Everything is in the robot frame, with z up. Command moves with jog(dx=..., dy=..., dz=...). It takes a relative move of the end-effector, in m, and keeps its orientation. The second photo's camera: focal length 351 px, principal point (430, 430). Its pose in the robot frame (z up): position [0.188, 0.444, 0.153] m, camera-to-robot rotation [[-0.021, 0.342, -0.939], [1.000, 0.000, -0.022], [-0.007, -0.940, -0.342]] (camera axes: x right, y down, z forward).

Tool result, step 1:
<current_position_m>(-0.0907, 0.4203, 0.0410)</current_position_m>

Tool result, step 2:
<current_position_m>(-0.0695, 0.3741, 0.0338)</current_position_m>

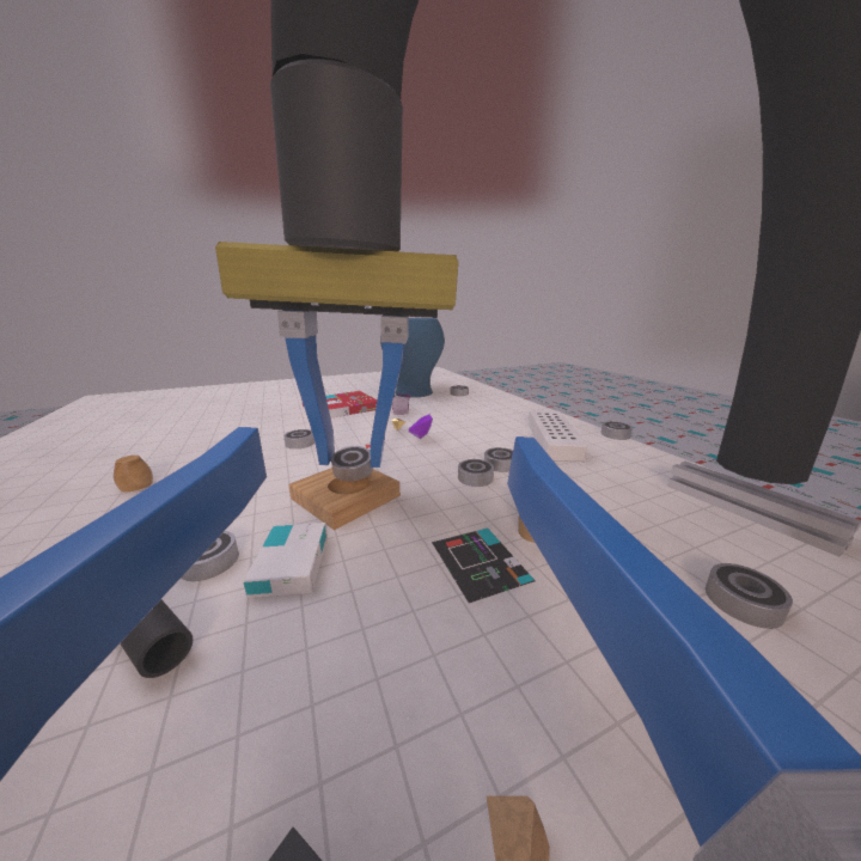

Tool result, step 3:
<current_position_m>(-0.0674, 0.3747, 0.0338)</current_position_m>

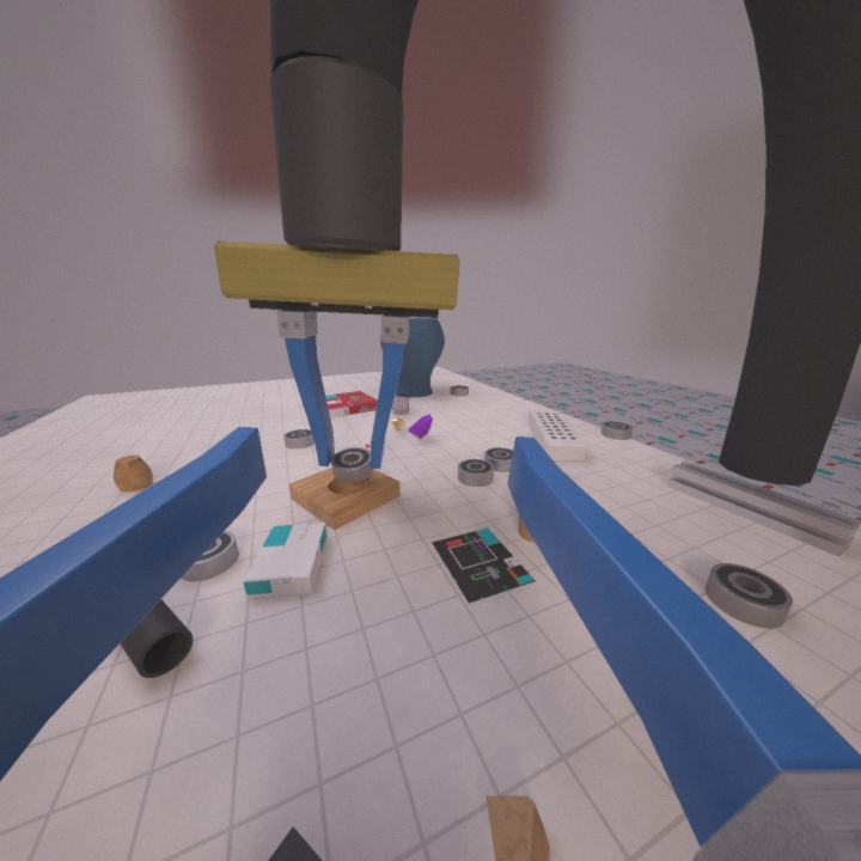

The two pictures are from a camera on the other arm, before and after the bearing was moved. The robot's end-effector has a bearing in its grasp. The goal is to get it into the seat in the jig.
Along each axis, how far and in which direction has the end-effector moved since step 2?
(0.0021, 0.0006, 0.0000)
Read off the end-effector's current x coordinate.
-0.0674 m
